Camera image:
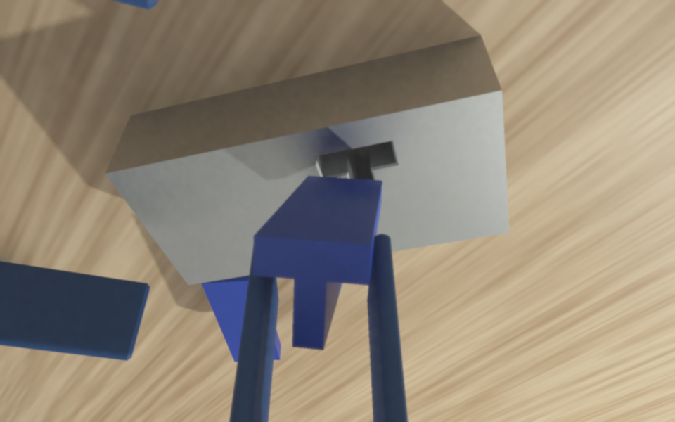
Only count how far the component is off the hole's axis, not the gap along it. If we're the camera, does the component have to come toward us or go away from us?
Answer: toward us
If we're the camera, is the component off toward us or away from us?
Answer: away from us
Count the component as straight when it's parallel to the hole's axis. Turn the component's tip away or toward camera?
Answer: toward
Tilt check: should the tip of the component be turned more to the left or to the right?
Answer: left
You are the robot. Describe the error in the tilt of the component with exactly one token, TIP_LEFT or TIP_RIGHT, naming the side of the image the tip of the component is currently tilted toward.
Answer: TIP_RIGHT
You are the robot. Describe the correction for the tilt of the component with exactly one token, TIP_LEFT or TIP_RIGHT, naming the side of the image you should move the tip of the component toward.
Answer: TIP_LEFT
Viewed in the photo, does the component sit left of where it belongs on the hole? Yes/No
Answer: Yes
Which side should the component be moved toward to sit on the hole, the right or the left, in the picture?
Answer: right
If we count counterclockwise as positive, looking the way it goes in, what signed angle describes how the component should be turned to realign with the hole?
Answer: 15°
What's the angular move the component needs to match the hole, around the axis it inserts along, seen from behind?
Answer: 15 degrees counterclockwise
